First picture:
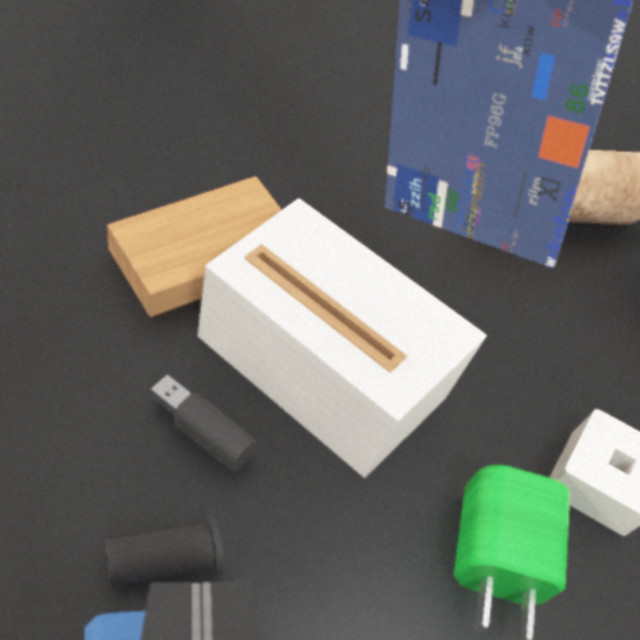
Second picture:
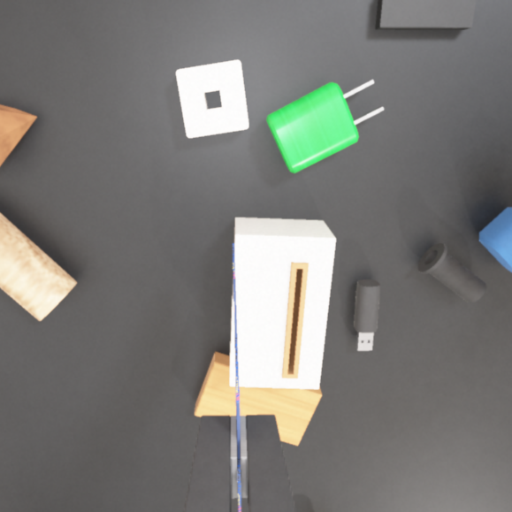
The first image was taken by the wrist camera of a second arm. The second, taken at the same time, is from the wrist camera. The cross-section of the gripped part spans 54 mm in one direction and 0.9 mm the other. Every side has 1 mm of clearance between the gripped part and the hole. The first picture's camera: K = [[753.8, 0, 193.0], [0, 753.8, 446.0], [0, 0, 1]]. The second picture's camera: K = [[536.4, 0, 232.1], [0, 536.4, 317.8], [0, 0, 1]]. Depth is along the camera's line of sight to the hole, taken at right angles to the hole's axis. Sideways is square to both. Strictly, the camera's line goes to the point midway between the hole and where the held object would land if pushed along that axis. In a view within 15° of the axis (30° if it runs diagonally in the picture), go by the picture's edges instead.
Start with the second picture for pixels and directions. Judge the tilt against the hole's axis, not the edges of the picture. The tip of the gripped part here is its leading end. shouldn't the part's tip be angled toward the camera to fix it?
no

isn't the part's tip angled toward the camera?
yes

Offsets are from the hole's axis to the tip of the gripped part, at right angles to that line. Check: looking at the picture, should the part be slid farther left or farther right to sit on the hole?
Farther right

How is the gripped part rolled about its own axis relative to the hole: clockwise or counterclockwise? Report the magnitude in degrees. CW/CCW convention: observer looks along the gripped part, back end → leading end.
counterclockwise, 3°

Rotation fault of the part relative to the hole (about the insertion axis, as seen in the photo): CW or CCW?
CCW

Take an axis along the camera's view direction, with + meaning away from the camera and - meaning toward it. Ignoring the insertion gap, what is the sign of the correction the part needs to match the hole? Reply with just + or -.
+

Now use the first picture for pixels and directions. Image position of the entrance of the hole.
[323, 303]

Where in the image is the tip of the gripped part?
[464, 235]

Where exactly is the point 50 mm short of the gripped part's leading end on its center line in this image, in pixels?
[494, 63]

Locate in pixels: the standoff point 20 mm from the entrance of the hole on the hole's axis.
[338, 259]

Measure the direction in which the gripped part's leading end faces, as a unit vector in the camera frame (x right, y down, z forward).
[0.13, 0.62, 0.78]

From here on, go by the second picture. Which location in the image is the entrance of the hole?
[295, 323]

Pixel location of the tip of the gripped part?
[234, 298]

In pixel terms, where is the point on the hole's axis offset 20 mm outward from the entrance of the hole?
[299, 341]

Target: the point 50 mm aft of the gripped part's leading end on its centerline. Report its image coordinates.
[236, 380]

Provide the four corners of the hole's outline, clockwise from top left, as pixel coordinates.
[296, 268], [303, 269], [293, 374], [287, 374]

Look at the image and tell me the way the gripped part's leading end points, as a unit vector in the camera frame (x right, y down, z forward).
[-0.01, -0.61, 0.79]

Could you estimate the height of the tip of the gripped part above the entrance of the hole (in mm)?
25.5 mm

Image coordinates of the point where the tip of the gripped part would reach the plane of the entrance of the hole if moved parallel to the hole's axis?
[234, 279]

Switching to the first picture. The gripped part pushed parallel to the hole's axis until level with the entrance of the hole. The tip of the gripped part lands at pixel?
[434, 293]
